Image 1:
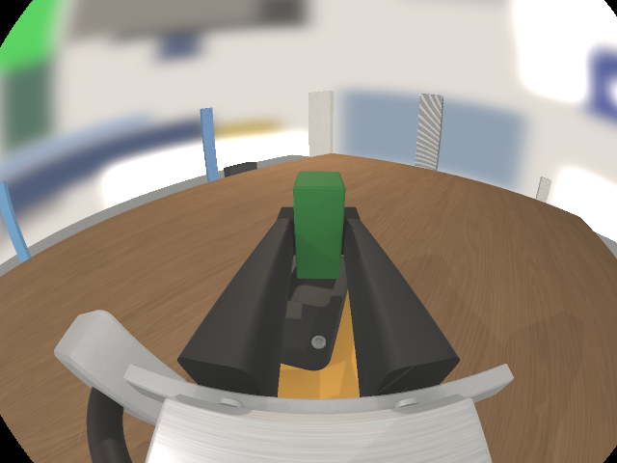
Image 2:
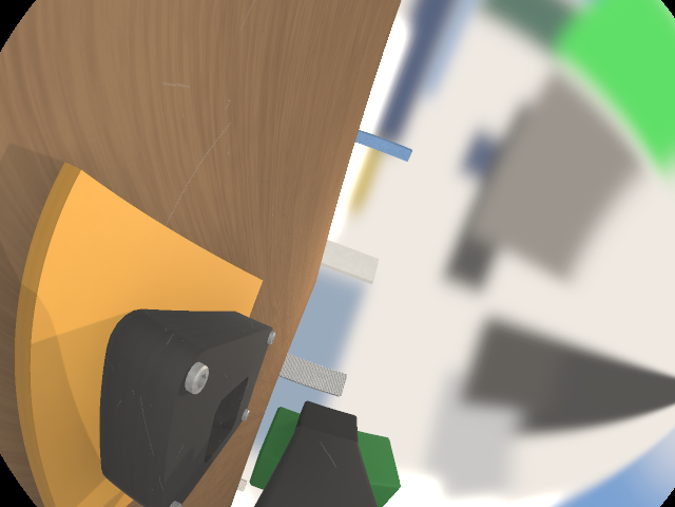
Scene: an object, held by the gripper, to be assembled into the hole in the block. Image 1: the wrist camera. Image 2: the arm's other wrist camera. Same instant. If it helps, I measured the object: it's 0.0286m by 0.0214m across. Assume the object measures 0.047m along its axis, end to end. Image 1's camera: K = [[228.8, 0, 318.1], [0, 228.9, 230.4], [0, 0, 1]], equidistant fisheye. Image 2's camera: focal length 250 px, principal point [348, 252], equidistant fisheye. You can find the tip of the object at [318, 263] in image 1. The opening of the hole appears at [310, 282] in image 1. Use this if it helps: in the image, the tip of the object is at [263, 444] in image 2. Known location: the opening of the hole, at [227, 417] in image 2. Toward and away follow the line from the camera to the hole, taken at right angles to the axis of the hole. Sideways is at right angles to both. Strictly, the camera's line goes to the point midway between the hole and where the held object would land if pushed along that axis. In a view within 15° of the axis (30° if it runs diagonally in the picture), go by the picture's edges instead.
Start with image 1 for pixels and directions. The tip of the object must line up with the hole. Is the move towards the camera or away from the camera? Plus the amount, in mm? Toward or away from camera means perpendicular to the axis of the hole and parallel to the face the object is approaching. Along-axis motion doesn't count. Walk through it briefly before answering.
Image 1: leading end at [318, 263], hole at [310, 282]
Image 2: leading end at [263, 444], hole at [227, 417]
Let g be the gap along the axis, d the offset away from image 1's camera, and s the offset to the right in image 1
s ≈ 4.4 mm
In image 1 it looks 10.7 mm out along the axis: 0.76 g + 0.65 d - 0.01 s = 10.7
In image 2 it looks 4.2 mm across the axis (down is positive): -0.73 d + 0.68 s = 4.2
Solving: g = 15.6 mm, d = -1.7 mm
So: 1.7 mm away
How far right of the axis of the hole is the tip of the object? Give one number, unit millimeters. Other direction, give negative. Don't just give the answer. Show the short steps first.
Leading end at [318, 263], hole at [310, 282]
Gap along the axis ≈ 15.5 mm
Pushed straight in, it lands at [318, 284]
Its miss has a component of 7.4 px right
Scale that way ≈ 1.7 px/mm
Offset = 7.4 / 1.7 = 4.4 mm
So: 4.4
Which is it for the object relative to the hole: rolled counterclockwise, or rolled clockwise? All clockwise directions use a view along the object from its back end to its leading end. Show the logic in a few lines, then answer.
Across its leading end, its midline runs from [300, 263] to [335, 263]
Matched to the hole, that would run from [301, 260] to [335, 265]
So it's rolled about 14° counterclockwise
So: counterclockwise
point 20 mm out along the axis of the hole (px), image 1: [310, 254]
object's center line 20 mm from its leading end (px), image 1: [318, 231]
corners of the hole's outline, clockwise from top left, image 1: [297, 262], [339, 268], [327, 308], [277, 298]
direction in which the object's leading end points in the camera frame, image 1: [-0.01, 0.88, 0.47]
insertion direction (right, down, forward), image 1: [0.00, 0.89, 0.46]
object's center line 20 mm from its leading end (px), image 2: [315, 461]
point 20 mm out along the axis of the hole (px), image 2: [278, 438]
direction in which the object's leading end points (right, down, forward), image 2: [-0.93, -0.36, -0.02]
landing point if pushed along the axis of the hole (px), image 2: [224, 427]
